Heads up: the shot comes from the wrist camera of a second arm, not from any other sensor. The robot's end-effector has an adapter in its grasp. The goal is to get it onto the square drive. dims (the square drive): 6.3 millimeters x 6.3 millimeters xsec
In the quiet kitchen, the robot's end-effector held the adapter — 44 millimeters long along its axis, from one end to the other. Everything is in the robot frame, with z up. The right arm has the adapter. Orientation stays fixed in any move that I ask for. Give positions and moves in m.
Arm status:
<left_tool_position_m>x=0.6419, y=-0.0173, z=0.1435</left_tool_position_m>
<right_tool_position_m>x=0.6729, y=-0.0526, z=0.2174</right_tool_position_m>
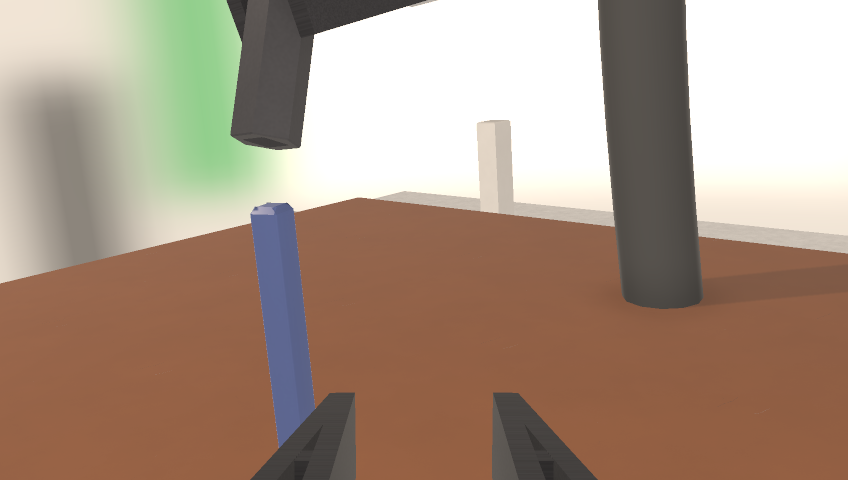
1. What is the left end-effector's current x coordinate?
0.6419
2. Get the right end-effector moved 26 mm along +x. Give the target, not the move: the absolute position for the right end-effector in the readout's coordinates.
x=0.6989, y=-0.0526, z=0.2174
